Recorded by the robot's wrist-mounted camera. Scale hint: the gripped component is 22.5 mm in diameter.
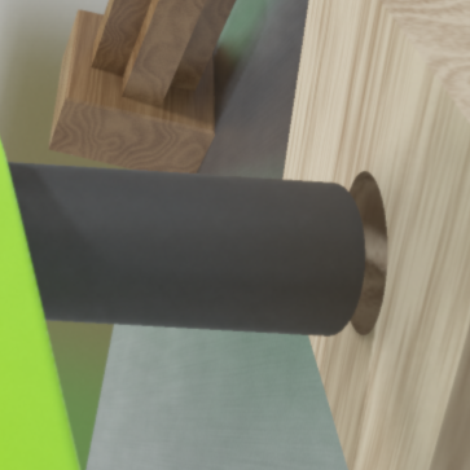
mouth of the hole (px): (362, 252)
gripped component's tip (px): (327, 258)
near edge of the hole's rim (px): (387, 253)
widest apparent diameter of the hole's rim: 164 px
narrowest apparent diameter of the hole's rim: 47 px
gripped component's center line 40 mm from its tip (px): (56, 242)
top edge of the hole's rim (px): (363, 171)
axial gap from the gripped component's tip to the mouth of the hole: 4 mm
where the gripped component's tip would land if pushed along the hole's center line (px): (360, 260)
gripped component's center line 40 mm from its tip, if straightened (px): (52, 248)
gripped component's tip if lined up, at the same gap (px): (329, 251)

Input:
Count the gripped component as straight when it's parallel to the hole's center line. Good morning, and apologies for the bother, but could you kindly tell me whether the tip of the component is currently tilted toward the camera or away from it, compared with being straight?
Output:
Away

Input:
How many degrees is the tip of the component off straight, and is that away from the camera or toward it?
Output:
11.3°, away from the camera

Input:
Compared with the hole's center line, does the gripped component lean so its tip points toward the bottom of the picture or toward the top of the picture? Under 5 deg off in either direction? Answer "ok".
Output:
ok

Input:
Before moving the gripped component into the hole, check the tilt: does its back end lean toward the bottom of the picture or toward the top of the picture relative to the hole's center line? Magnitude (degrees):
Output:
up, 1.3 deg
